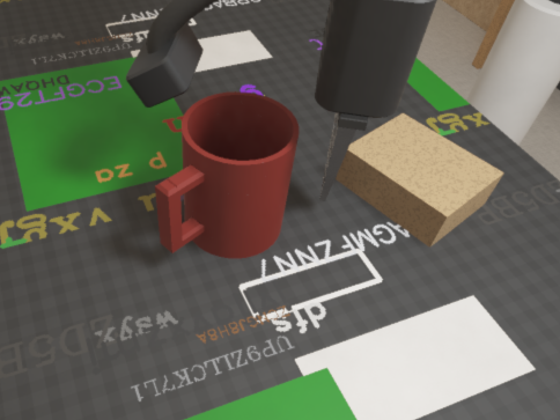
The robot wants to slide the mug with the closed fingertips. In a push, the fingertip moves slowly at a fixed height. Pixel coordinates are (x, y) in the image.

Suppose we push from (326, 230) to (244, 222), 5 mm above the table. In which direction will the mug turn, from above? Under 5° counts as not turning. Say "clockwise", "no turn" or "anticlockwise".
no turn
